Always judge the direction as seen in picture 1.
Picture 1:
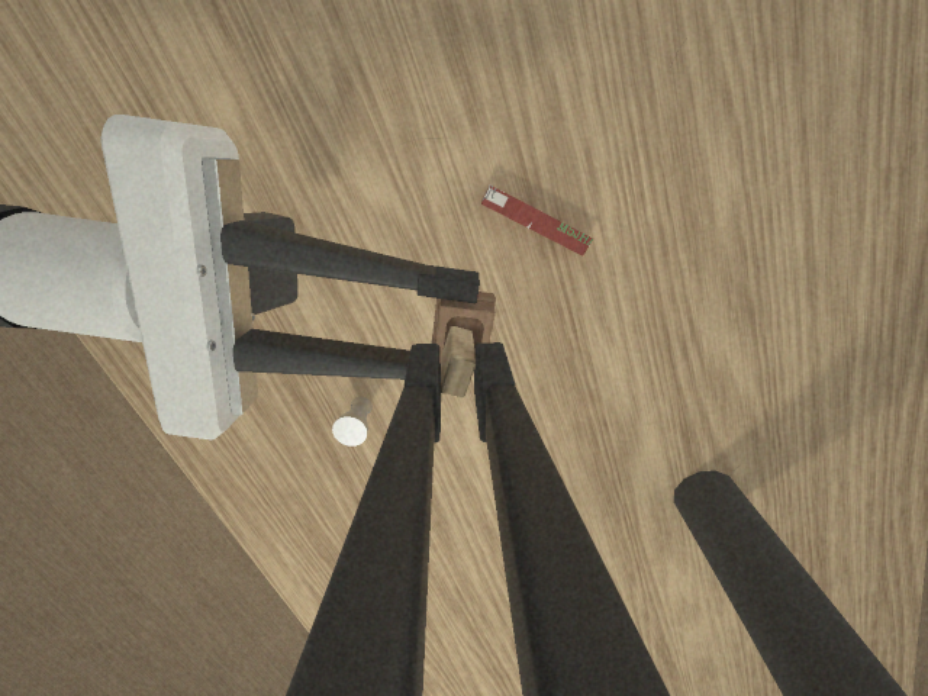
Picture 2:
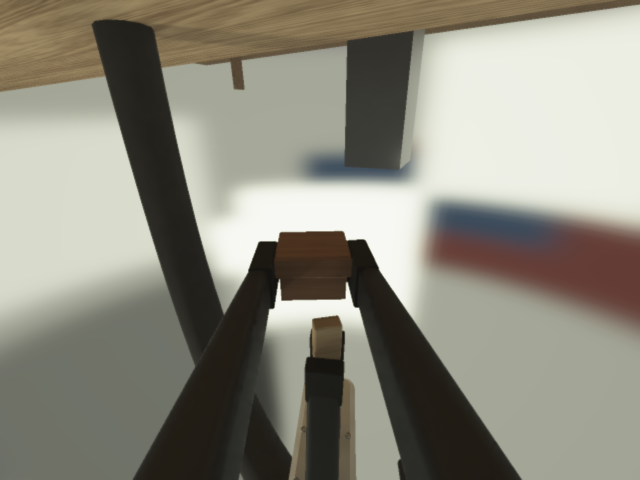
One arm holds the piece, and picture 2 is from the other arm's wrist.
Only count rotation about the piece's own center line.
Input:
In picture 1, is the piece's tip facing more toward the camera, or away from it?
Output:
Away
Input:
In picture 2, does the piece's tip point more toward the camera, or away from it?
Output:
Toward
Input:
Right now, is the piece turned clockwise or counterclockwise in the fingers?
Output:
Clockwise
